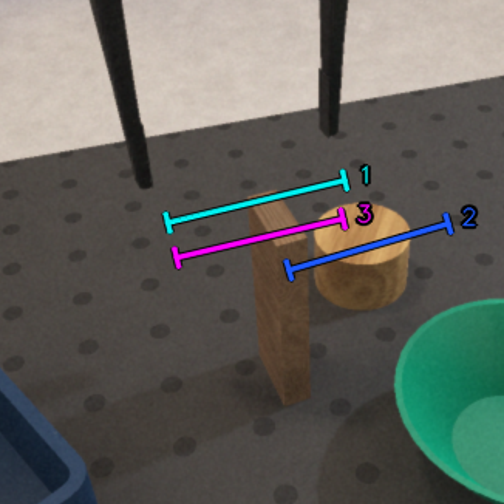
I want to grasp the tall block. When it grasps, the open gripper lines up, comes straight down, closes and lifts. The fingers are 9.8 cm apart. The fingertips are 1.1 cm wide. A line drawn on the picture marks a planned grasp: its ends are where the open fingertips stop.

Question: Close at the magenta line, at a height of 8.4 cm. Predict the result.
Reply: The fingers miss it, and close on air.
